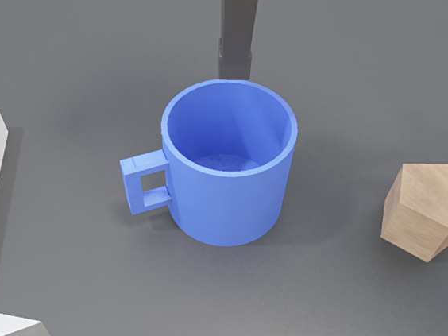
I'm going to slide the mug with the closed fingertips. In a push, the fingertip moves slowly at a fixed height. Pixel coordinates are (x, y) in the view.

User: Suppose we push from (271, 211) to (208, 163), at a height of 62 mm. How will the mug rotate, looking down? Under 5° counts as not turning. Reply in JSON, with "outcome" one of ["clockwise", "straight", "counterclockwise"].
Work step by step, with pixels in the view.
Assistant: In the view, it goes mostly left.
The center of mass is at (218, 172). Projected to the push's height, it's at (219, 141).
The push's line passes below the center of mass.
Pushing left, below the center of mass, turns it clockwise.
Answer: {"outcome": "clockwise"}
